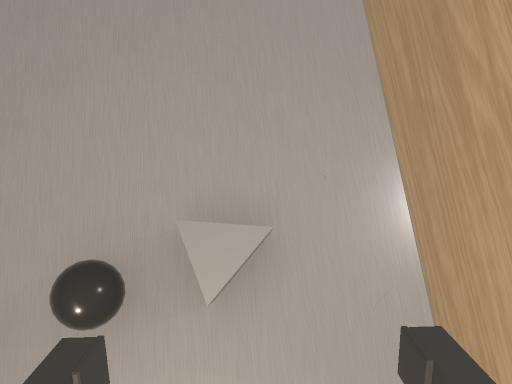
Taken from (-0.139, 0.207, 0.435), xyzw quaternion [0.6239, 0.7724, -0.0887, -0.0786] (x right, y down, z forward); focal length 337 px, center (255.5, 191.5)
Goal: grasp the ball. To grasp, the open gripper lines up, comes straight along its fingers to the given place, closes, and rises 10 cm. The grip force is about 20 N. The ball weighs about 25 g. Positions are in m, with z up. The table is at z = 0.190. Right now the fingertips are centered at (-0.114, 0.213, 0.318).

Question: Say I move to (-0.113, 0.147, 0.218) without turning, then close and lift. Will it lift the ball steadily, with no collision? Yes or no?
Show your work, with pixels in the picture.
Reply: Open fingertips: (72, 296) and (224, 292)
Their height above the table: 0.028 m
Way in: a finger hits the ball at (60, 313).
Answer: No

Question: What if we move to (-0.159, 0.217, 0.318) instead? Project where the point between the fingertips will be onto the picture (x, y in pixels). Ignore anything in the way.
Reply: (292, 220)

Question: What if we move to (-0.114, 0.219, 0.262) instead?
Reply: (266, 329)
